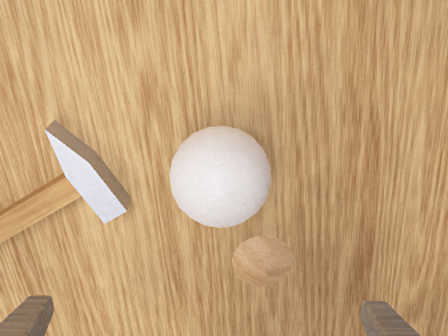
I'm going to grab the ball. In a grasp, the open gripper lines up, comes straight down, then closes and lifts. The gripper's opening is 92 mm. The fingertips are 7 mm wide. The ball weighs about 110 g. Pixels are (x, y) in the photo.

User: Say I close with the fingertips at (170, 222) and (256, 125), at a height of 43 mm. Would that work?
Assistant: Yes.
